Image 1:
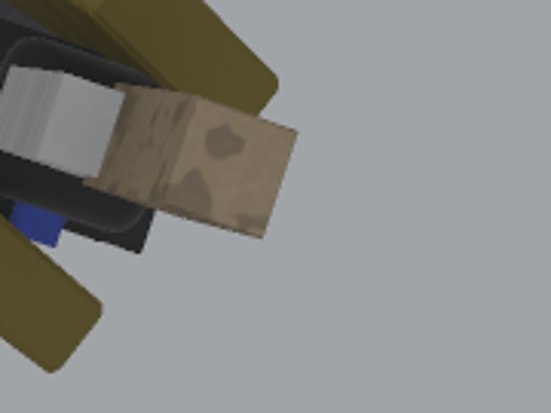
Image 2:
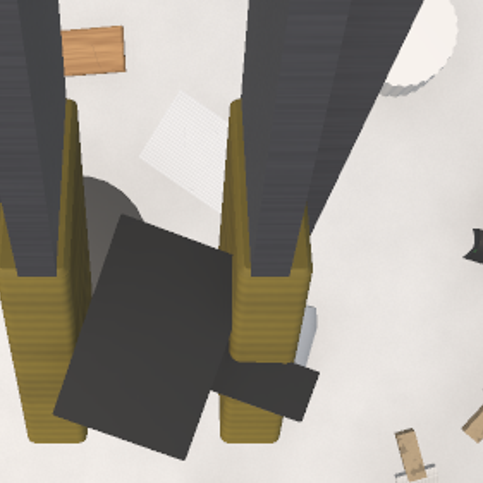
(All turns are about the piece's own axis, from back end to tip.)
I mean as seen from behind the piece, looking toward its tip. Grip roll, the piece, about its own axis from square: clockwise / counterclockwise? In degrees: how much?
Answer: clockwise, 20°
